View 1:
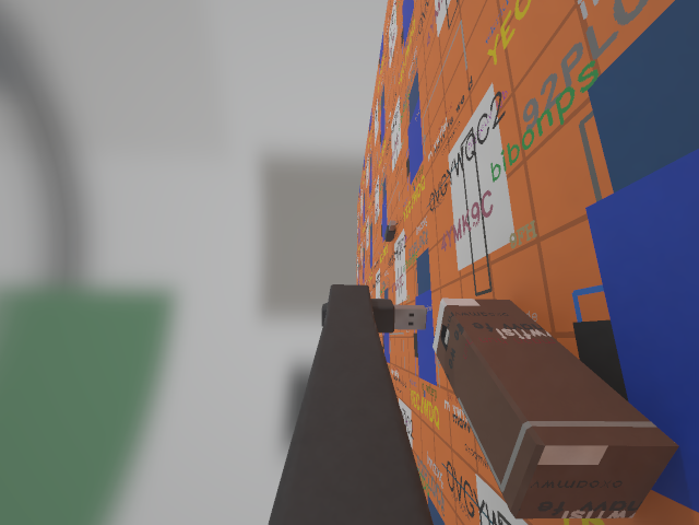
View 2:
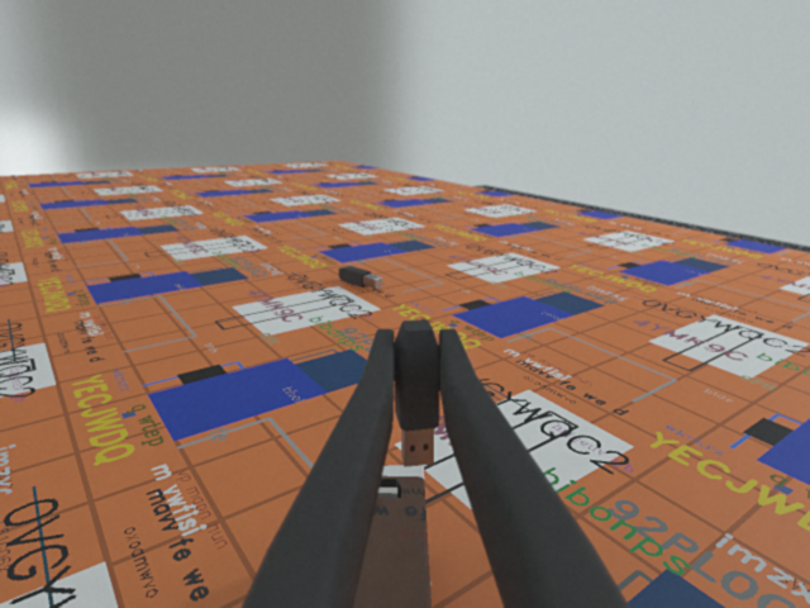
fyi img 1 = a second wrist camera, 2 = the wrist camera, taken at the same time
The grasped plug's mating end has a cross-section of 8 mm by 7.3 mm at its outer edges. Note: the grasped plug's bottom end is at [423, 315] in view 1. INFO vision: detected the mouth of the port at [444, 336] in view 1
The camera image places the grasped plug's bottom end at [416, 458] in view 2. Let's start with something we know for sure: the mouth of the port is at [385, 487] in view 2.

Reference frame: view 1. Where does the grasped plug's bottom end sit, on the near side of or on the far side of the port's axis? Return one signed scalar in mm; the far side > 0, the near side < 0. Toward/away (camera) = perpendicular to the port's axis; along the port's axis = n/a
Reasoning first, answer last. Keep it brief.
View 1: leading end at [423, 315], port at [444, 336]
View 2: leading end at [416, 458], port at [385, 487]
Let g be the gap along the axis, d the offset away from view 1's camera, and s the offset downward in view 1
s ≈ -7.6 mm
In view 1 it looks 7.1 mm out along the axis: 0.94 g + 0.35 d + 0.01 s = 7.1
In view 2 it looks 8.2 mm across the axis (right is positive): -0.54 d - 0.84 s = 8.2
Solving: g = 8.9 mm, d = -3.4 mm
So: -3.4
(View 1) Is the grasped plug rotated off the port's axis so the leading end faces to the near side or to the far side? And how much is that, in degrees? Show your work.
If it were straight, the grasped plug would be seen about 73° from end-on
It's seen about 75° from end-on
Its back end leans 75 - 73 = 2° to the far side, so its leading end points to the near side
So: Near side, 2°
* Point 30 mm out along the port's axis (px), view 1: [367, 334]
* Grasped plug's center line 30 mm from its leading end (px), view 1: [345, 315]
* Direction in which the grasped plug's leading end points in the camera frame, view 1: [1.00, 0.01, 0.00]
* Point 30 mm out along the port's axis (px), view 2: [387, 391]
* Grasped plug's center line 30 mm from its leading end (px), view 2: [416, 356]
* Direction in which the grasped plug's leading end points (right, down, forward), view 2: [0.00, 0.95, 0.33]
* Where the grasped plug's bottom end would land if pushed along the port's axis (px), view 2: [415, 485]
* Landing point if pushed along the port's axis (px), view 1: [447, 316]
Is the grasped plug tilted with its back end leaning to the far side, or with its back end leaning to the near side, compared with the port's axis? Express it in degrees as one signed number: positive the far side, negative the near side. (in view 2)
+1
